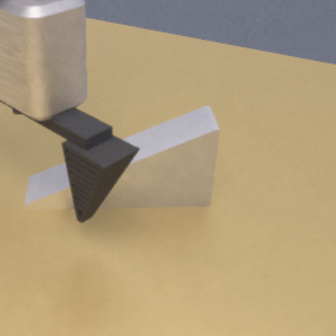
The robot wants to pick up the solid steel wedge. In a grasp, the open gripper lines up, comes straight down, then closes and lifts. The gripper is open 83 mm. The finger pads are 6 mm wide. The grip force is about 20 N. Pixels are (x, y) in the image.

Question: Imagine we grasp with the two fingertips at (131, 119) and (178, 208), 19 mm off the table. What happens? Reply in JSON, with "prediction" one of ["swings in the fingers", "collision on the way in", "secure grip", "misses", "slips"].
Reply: {"prediction": "secure grip"}
